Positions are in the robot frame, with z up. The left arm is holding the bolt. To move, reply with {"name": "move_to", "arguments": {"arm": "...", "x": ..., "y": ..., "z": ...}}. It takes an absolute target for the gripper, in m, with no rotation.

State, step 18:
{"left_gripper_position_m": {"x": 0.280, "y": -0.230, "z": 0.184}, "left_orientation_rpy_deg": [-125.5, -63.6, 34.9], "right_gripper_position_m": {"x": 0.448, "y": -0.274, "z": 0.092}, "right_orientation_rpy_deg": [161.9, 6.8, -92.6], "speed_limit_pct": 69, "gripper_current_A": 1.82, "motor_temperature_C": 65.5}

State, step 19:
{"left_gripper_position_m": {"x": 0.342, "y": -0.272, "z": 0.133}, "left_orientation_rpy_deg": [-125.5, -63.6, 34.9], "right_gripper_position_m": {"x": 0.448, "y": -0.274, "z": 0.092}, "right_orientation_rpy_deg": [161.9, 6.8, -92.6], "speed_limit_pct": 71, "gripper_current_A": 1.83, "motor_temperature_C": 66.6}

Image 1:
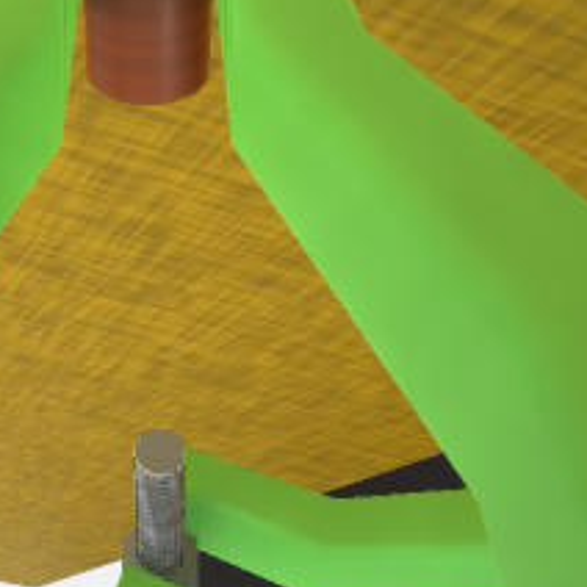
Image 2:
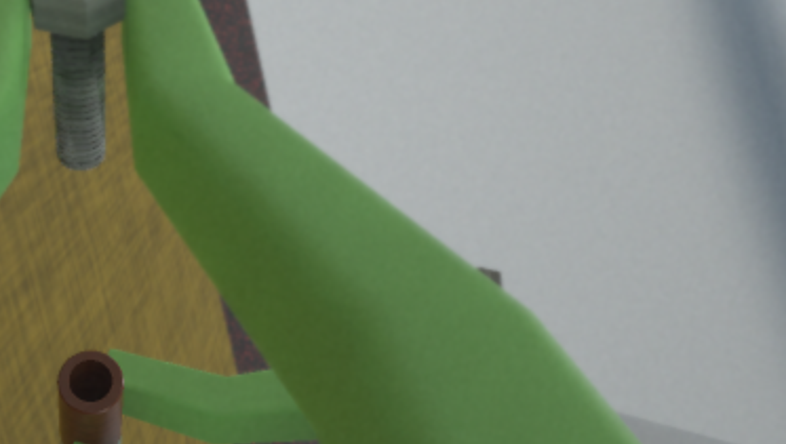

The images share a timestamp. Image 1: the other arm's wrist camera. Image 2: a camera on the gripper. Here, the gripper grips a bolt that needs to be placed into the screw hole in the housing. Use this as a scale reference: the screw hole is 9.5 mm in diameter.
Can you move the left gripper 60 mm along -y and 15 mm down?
{"name": "move_to", "arguments": {"arm": "left", "x": 0.342, "y": -0.332, "z": 0.118}}
